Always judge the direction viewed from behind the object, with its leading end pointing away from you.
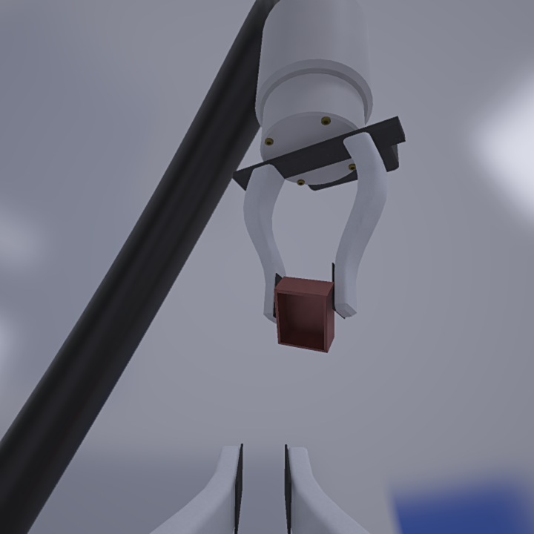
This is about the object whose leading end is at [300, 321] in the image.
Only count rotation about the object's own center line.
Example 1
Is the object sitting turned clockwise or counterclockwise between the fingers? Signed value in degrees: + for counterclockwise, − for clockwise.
+17
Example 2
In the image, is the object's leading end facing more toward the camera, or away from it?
toward
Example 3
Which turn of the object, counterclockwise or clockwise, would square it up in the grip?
clockwise
